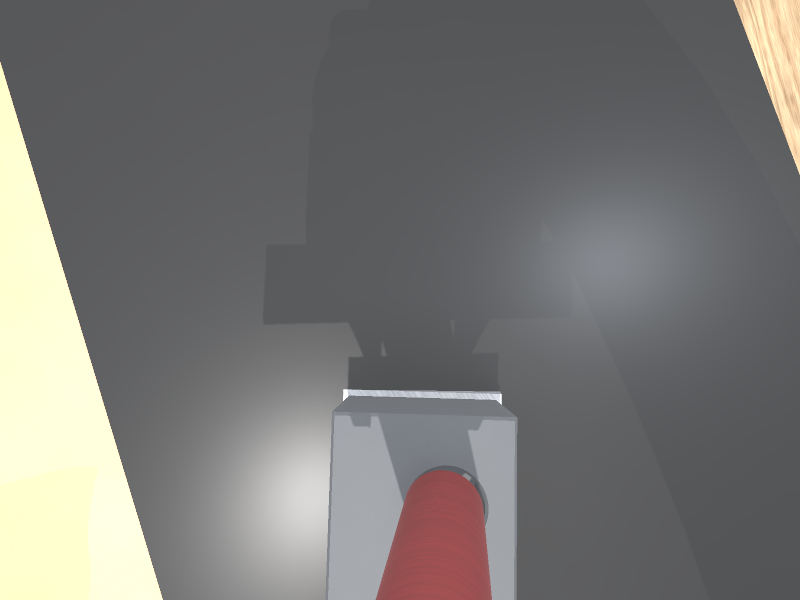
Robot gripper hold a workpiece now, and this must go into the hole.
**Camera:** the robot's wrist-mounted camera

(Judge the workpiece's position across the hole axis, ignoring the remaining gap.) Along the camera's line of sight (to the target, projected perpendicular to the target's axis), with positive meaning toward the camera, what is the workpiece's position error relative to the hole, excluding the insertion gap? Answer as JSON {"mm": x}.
{"mm": 1.2}
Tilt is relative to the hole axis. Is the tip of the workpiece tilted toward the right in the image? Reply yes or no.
yes
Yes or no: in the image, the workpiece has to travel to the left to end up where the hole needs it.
No
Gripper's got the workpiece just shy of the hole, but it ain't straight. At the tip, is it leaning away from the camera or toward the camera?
Toward
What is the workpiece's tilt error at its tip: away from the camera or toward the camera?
The tip is off by 3.2° toward the camera.
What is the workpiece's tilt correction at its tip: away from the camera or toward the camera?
The tip needs 3.2° away from the camera.
